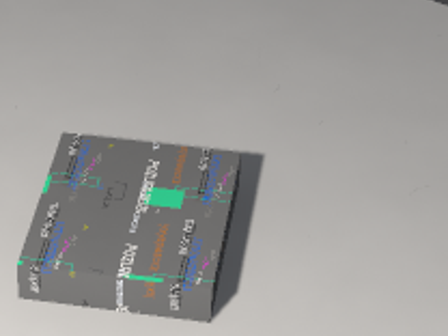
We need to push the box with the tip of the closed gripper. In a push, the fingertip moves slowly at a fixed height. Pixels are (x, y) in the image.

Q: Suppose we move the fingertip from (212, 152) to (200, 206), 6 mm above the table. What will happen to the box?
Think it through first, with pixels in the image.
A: In the image, it goes mostly down.
The center of mass is at (132, 223). Projected to the push's height, it's at (132, 230).
The push's line passes right of the center of mass.
Pushing down, right of the center of mass, turns it clockwise.
Answer: It slides, and turns clockwise by about 20° (seen from above).
